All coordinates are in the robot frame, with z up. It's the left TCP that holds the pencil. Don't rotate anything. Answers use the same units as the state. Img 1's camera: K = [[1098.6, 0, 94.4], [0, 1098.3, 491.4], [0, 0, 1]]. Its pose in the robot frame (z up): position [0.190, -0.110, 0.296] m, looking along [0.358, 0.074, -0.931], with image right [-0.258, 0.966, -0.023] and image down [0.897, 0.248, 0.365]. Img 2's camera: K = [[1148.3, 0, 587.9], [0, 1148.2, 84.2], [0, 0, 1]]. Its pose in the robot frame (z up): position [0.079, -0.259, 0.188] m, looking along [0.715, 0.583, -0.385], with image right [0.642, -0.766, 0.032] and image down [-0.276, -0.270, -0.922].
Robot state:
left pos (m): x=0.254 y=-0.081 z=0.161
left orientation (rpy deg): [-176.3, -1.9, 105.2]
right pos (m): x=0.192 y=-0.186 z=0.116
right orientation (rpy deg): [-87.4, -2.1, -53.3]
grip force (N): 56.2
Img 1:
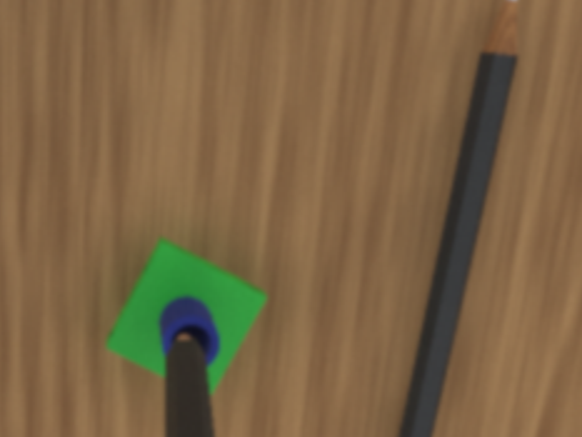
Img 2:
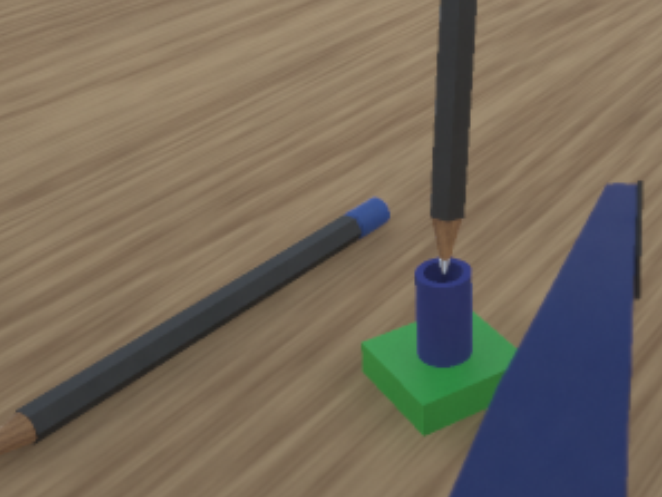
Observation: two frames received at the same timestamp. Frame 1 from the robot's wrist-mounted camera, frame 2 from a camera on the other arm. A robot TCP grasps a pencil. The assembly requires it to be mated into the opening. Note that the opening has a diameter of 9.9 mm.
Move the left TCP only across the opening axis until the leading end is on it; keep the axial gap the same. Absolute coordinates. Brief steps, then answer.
Now at x=0.254 y=-0.081 z=0.161
Move by x=0.002 y=0.003 z=0.000
x: 0.254 + 0.002 = 0.256
y: -0.081 + 0.003 = -0.078
z: 0.161 + 0.000 = 0.161
Final answer: x=0.256 y=-0.078 z=0.161

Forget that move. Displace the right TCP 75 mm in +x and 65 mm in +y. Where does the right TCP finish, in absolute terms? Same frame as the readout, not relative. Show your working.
Now at x=0.192 y=-0.186 z=0.116
Move by x=0.075 y=0.065 z=0.000
x: 0.192 + 0.075 = 0.267
y: -0.186 + 0.065 = -0.121
z: 0.116 + 0.000 = 0.116
Final answer: x=0.267 y=-0.121 z=0.116
